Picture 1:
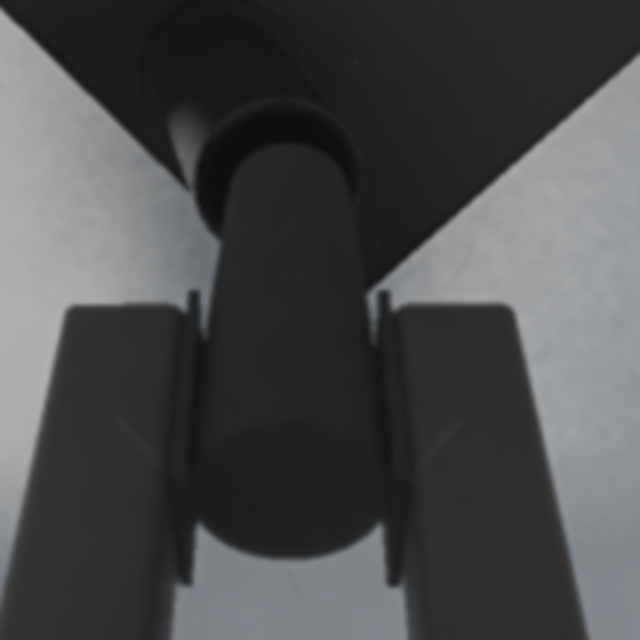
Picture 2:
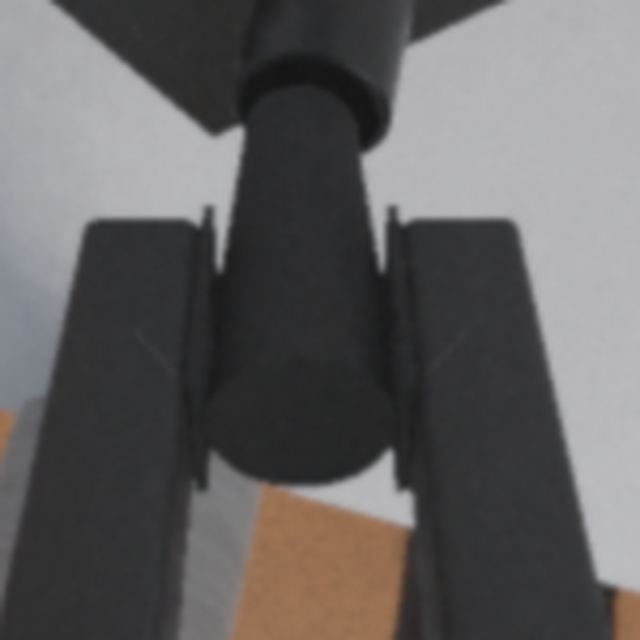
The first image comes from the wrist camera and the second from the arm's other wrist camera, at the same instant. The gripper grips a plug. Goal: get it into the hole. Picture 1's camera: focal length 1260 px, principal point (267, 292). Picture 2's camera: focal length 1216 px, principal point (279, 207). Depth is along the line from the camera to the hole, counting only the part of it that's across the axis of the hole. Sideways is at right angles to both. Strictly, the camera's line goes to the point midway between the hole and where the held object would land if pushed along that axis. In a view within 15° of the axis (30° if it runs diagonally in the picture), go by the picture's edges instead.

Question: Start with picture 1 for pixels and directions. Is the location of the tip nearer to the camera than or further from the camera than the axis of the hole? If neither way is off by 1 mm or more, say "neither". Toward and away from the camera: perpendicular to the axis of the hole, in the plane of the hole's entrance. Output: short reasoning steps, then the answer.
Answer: Picture 1: tip at (288, 193), hole at (279, 182)
Picture 2: tip at (300, 132), hole at (309, 112)
Let g be the gap along the axis, d the offset away from picture 1's camera, and s the offset to the right in picture 1
s ≈ 0.3 mm
In picture 1 it looks 1.4 mm out along the axis: 0.37 g + 0.93 d = 1.4
In picture 2 it looks 2.3 mm out along the axis: 0.75 g - 0.53 d + 0.39 s = 2.3
Solving: g = 3.1 mm, d = 0.3 mm
So: neither
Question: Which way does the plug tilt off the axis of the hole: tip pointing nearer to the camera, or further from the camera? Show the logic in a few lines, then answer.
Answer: Tip at (288, 193)
30 mm back along its center line: (289, 401)
If it were straight, that would be at (360, 320)
The difference has a component of 45.7 px further from the camera
At about 11.03 px/mm, that's 45.7 / 11.03 = 4.1 mm
Its tail end leans asin(4.1 / 30) = 8° that way, so its tip points nearer to the camera
So: Nearer
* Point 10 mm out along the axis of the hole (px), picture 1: (298, 217)
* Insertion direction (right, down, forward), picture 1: [-0.17, -0.40, 0.90]
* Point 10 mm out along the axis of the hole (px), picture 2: (291, 185)
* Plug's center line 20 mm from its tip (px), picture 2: (300, 258)
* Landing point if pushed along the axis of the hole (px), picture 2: (305, 111)
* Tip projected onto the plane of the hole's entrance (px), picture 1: (283, 183)
